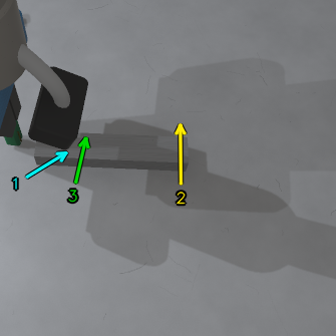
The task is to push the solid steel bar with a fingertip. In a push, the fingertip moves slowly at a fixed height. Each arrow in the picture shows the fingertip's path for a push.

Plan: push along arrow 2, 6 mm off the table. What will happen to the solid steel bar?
It slides, and turns counterclockwise by about 30° (seen from above).
